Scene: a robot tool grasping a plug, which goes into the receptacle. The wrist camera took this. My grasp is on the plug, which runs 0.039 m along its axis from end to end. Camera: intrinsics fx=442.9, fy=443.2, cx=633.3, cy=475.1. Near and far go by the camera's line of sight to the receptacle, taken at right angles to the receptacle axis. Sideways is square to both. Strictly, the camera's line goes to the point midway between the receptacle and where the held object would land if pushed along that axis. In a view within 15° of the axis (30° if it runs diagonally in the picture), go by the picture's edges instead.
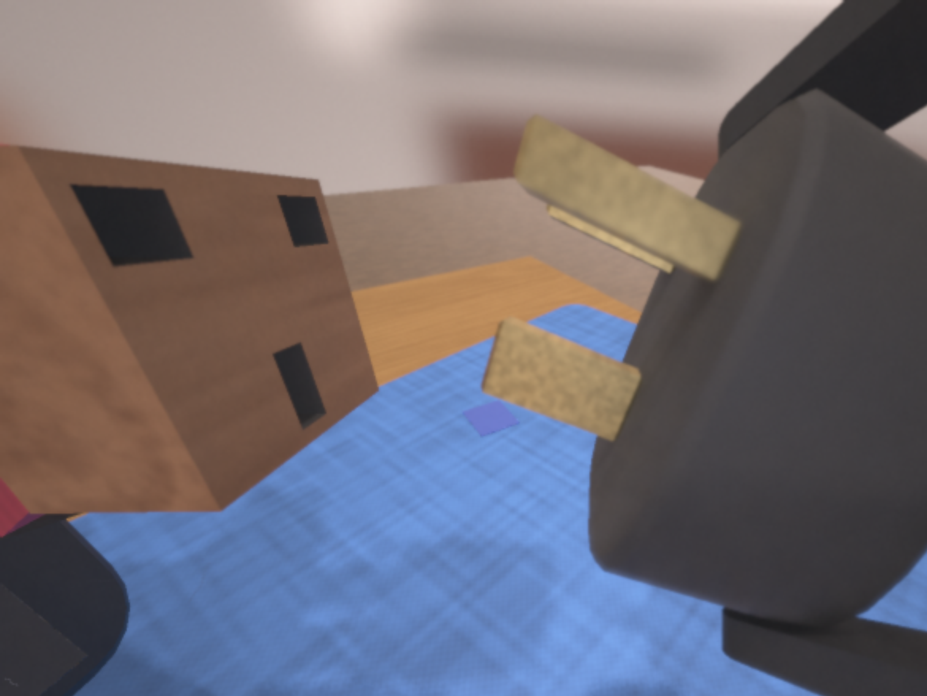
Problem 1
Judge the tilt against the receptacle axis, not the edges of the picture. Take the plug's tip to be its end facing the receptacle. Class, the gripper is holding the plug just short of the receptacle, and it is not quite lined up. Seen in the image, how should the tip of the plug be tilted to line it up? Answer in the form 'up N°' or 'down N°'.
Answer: down 22°
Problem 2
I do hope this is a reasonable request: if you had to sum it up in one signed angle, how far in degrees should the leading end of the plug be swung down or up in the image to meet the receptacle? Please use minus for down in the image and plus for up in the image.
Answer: -22°
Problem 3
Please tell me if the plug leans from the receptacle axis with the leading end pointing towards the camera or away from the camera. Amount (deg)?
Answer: 4° towards
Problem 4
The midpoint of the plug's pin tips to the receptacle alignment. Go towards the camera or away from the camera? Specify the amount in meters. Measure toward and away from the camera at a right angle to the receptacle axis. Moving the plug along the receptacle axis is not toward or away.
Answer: 0.004 m away
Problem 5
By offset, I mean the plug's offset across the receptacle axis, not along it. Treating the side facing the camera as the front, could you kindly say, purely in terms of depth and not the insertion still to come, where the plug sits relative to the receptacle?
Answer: In front of it
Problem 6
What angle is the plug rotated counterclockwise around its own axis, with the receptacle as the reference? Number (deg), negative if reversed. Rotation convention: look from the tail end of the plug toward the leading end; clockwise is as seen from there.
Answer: -5
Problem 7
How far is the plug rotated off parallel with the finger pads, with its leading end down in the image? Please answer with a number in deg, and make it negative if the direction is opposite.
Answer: -18
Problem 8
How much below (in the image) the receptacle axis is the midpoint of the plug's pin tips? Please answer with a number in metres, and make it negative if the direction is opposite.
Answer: -0.004
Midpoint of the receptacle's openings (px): [277, 321]
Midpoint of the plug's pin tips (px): [512, 282]
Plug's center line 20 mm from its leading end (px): [687, 358]
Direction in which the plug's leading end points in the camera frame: [-0.92, -0.32, -0.24]
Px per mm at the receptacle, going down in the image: 9.8
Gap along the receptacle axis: 0.027 m
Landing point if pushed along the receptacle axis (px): [234, 279]
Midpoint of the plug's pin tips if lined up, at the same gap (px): [523, 323]
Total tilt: 23°
